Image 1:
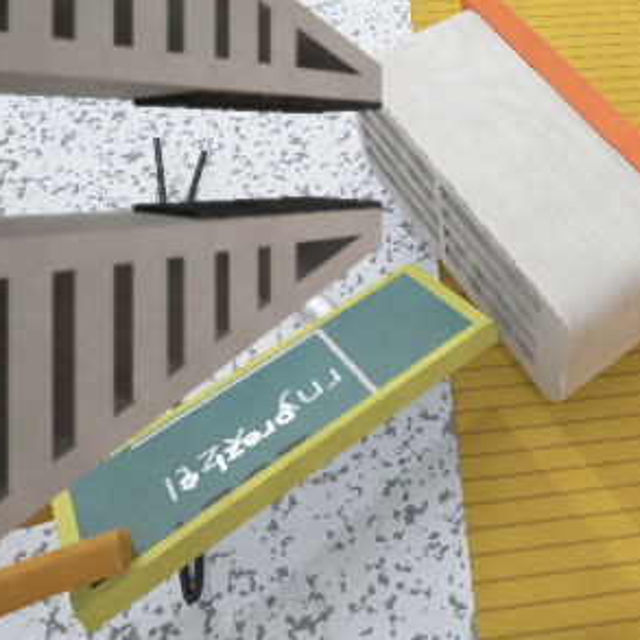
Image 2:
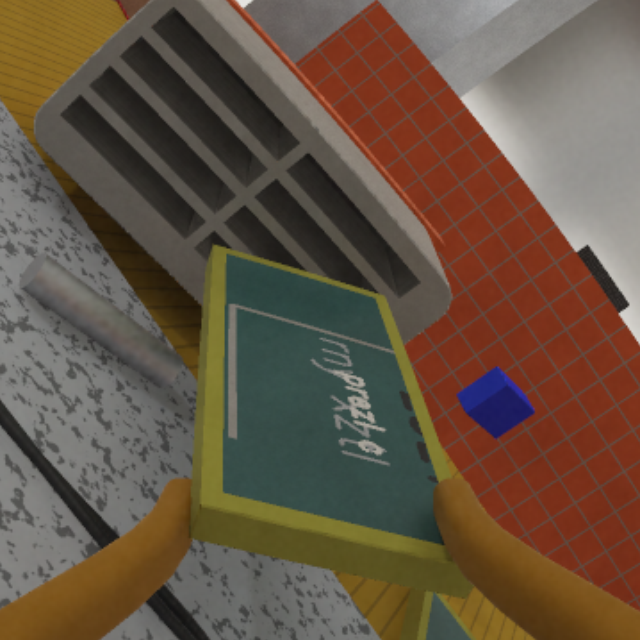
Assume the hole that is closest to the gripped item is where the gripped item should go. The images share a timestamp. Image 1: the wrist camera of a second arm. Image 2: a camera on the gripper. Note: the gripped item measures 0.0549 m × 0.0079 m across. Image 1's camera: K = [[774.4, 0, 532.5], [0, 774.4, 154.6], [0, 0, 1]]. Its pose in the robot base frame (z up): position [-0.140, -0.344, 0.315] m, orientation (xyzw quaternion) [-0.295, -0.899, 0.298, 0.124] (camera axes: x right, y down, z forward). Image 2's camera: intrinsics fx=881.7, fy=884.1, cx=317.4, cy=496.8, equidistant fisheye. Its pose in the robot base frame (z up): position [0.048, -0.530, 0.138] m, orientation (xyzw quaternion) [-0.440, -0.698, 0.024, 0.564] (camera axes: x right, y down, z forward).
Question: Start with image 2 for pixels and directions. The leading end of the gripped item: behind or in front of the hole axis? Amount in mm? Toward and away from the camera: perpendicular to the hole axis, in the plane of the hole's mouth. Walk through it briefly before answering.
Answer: Image 2: tip at (296, 281), hole at (293, 276)
Image 1: tip at (452, 296), hole at (487, 285)
Let g be the gap along the axis, d the offset away from image 2's camera, and s the offset to the right in image 2
s ≈ 1.1 mm
In image 2 it looks 1.4 mm out along the axis: 0.37 g + 0.93 d = 1.4
In image 1 it looks 12.3 mm out along the axis: 0.96 g + 0.08 d - 0.26 s = 12.3
Solving: g = 13.4 mm, d = -3.8 mm
Final answer: 3.8 mm in front
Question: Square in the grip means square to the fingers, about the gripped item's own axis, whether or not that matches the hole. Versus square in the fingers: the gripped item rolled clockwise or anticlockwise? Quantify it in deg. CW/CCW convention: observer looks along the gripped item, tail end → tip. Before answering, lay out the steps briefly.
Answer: Across its tip, its midline runs from (209, 255) to (380, 306)
Square in the fingers, that would run from (205, 285) to (386, 278)
So it's rolled about 20° clockwise
Final answer: 20° clockwise
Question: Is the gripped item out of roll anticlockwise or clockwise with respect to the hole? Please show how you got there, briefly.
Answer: Across its tip, its midline runs from (209, 255) to (380, 306)
Matched to the hole, that would run from (235, 217) to (353, 341)
So it's rolled about 30° anticlockwise
Final answer: Anticlockwise
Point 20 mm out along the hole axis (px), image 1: (440, 316)
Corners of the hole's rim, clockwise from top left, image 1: (443, 224), (536, 340), (535, 351), (444, 237)
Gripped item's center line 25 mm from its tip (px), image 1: (390, 338)
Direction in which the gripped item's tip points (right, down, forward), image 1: [0.76, -0.46, 0.45]
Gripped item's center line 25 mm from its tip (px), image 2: (302, 315)
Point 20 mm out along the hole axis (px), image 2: (293, 301)
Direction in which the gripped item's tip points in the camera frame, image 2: [-0.08, -0.59, 0.80]
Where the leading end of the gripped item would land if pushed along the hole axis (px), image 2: (296, 265)
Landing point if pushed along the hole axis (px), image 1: (484, 276)
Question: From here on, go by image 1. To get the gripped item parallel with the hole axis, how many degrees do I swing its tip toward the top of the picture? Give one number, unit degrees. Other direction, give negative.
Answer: -1
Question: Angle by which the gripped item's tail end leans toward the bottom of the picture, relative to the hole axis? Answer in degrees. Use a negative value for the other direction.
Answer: 1
